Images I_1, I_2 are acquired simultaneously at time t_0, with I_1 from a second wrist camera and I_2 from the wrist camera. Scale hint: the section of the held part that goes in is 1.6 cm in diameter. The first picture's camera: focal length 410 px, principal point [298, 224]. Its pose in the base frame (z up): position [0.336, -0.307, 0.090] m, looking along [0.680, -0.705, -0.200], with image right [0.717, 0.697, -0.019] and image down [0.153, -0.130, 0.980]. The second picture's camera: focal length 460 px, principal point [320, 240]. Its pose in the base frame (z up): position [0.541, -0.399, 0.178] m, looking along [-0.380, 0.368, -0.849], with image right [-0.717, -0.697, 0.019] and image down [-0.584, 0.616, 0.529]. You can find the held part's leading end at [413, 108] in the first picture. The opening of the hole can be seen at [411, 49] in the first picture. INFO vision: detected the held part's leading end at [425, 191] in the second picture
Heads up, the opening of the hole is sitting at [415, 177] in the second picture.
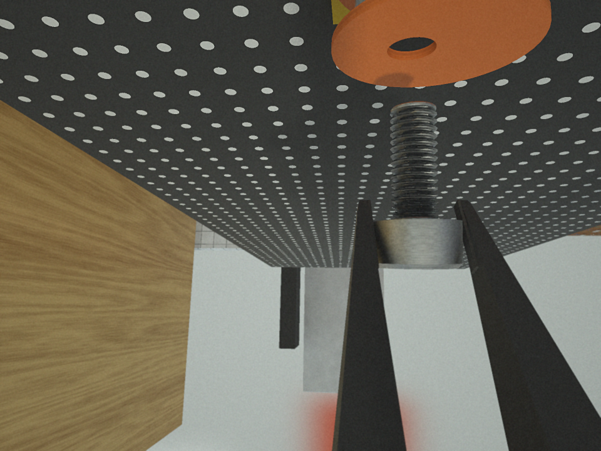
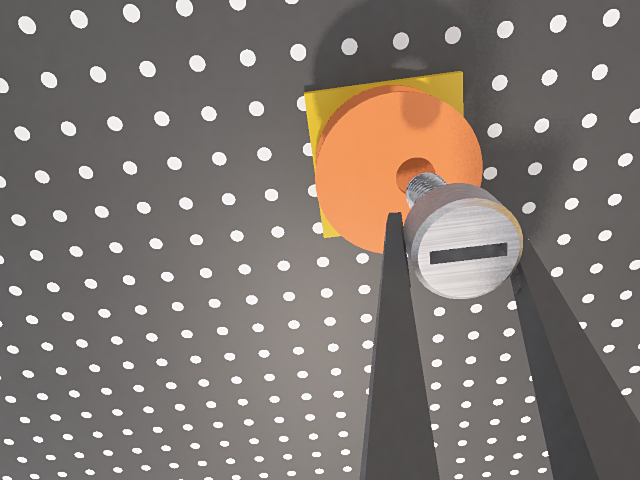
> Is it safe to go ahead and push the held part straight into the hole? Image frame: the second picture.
Yes. It's lined up and straight, so slide it straight in.
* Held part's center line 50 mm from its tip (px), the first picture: [415, 252]
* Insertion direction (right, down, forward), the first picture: [0.00, -1.00, 0.05]
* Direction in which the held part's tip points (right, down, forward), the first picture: [0.00, -1.00, 0.06]
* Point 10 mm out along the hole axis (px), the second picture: [420, 183]
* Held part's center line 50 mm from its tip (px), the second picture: [463, 245]
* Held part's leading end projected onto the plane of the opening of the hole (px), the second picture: [415, 176]
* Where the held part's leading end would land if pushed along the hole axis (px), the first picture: [412, 49]
